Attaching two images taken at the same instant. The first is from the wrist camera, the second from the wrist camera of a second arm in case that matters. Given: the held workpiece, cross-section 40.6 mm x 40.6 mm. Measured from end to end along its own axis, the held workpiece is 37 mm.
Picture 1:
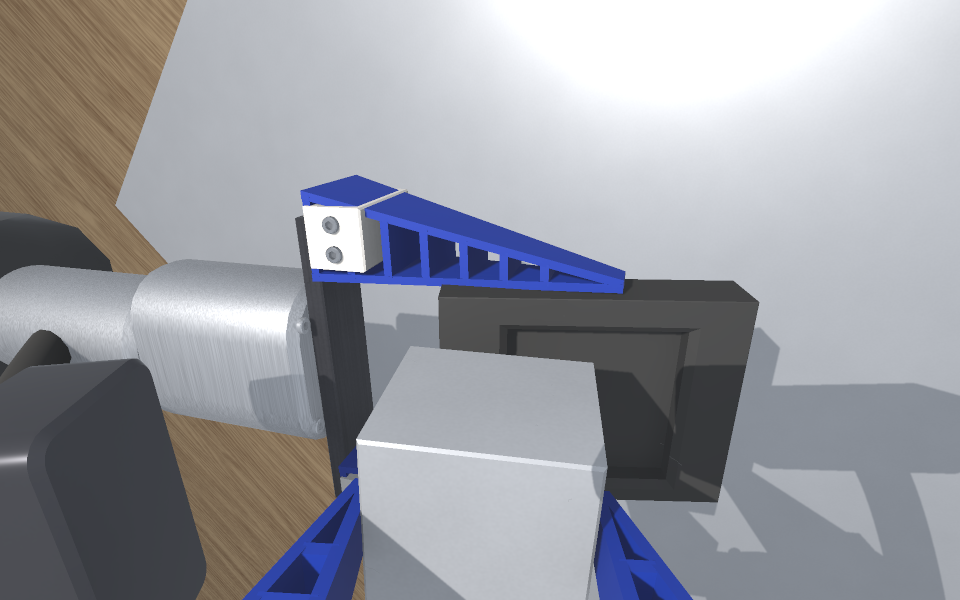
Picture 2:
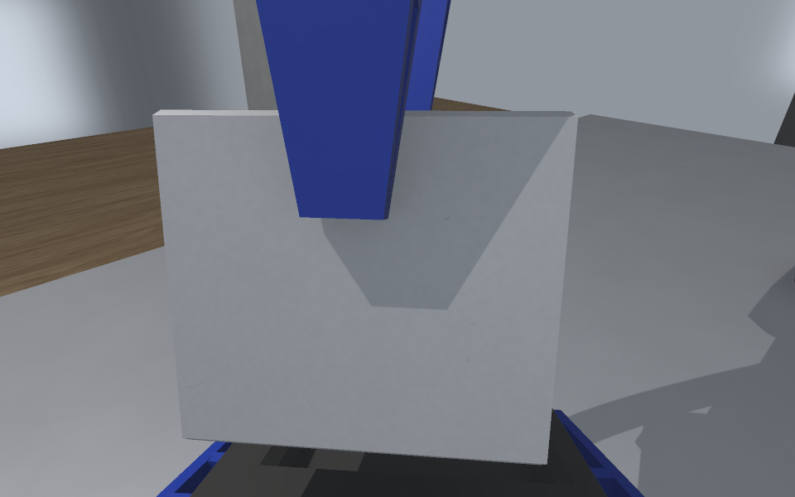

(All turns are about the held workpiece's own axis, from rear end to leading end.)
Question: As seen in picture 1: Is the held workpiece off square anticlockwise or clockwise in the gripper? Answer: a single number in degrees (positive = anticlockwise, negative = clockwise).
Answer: 0
